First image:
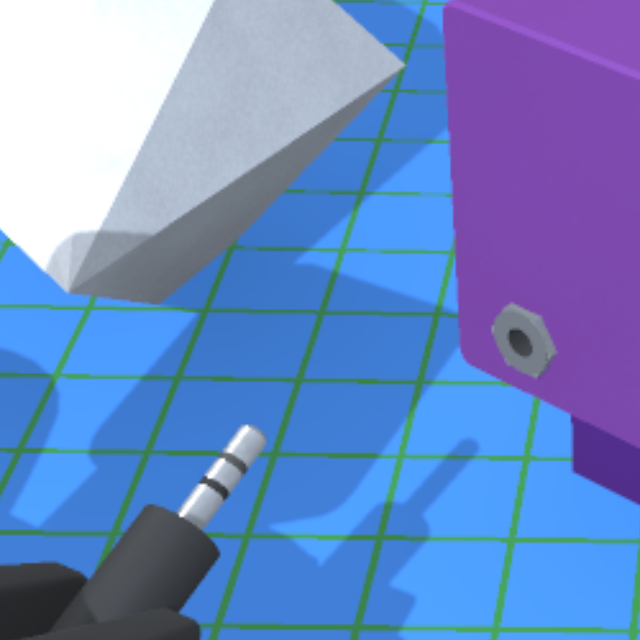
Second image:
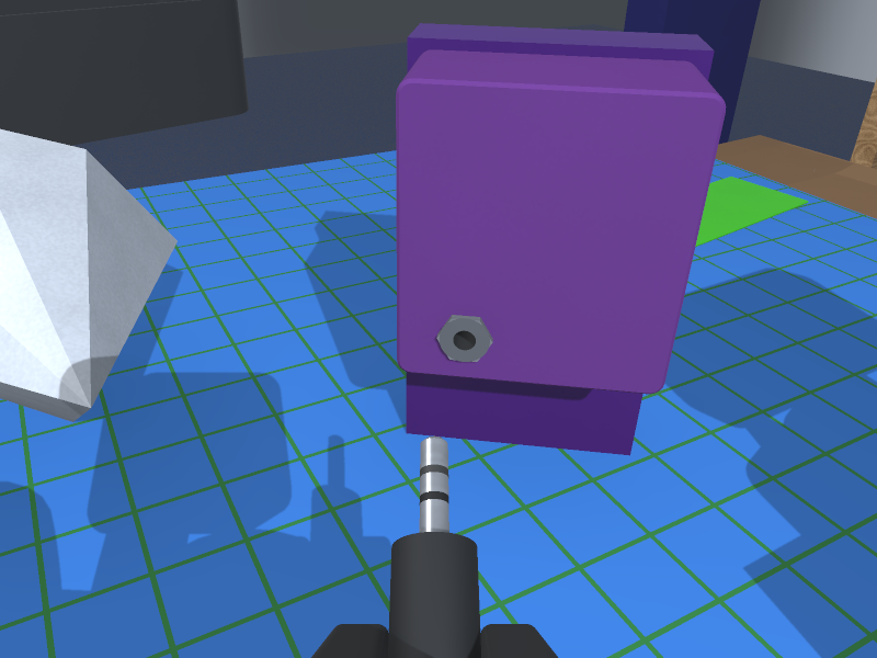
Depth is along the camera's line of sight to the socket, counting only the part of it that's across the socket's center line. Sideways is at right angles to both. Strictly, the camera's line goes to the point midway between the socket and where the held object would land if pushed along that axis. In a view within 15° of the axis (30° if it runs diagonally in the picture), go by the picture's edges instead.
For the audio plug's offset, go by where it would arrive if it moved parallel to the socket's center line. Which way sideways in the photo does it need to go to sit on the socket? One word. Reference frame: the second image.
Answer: right

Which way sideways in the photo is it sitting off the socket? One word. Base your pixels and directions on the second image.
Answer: left

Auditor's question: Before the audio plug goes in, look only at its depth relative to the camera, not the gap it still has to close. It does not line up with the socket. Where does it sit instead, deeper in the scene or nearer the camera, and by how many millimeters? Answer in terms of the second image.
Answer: Nearer the camera, 11.1 mm

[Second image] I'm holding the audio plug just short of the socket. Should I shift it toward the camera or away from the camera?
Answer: I should shift it away from the camera.

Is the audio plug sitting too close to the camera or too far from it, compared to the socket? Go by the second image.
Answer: Too close

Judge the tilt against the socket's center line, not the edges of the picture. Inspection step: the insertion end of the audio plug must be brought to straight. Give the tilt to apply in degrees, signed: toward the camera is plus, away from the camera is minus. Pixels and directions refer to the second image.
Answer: -21°

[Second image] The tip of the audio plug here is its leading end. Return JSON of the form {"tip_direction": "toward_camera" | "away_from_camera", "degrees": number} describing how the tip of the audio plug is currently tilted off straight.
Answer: {"tip_direction": "toward_camera", "degrees": 21}

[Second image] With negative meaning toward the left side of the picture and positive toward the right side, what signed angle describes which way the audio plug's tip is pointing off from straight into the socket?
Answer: -10°
